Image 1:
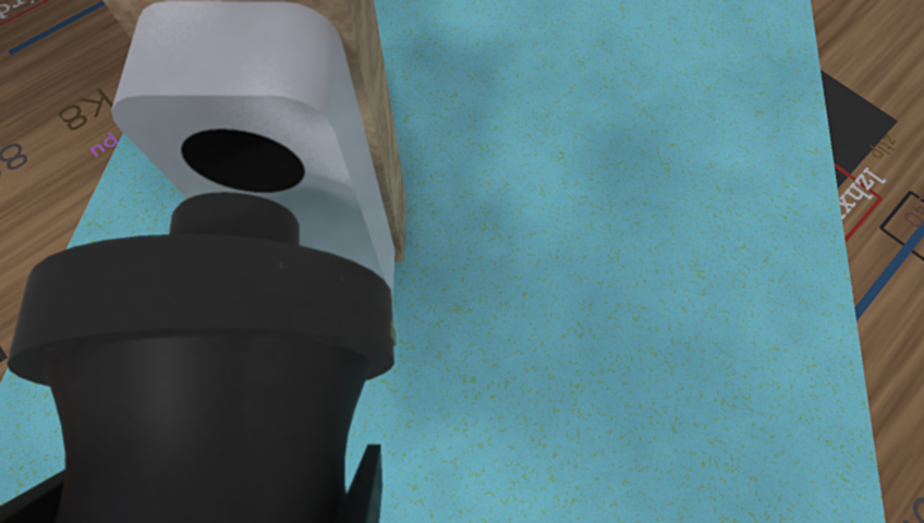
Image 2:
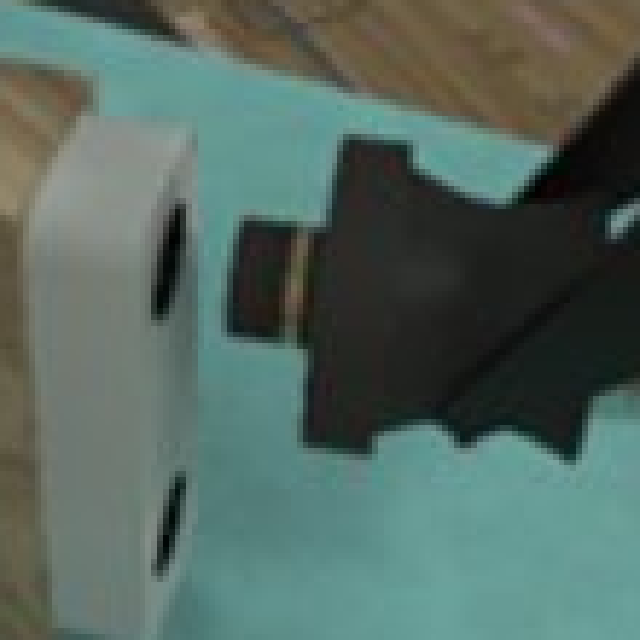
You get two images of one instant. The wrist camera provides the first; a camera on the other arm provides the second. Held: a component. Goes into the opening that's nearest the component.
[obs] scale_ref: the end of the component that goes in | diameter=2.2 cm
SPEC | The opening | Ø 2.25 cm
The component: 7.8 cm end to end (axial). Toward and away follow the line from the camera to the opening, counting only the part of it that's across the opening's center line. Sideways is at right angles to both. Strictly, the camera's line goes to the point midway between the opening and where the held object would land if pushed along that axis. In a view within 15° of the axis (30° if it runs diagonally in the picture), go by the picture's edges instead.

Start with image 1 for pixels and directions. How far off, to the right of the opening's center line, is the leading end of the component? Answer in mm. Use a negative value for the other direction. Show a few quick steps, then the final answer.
Leading end at [238, 220], opening at [245, 164]
Gap along the axis ≈ 11.9 mm
Pushed straight in, it lands at [247, 165]
Its miss has a component of 2.6 px to the right
Scale that way ≈ 5.58 px/mm
Offset = 2.6 / 5.58 = 0.5 mm
=> +0.5
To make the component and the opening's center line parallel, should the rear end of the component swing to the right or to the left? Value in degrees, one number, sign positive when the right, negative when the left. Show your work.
Leading end at [238, 220]
30 mm back along its center line: [225, 381]
If it were straight, that would be at [212, 381]
The difference has a component of 13.0 px to the right
At about 6.6 px/mm, that's 13.0 / 6.6 = 2.0 mm
Its rear end leans asin(2.0 / 30) = 4° that way, so its leading end points to the left
=> -4
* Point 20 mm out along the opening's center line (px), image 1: [229, 258]
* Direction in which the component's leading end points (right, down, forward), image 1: [-0.09, -0.92, 0.37]
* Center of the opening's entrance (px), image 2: [169, 262]
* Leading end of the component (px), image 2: [234, 276]
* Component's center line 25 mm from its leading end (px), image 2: [373, 296]
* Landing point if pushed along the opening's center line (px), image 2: [170, 263]
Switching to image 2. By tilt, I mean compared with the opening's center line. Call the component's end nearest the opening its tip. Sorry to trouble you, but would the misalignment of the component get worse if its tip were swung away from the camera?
No
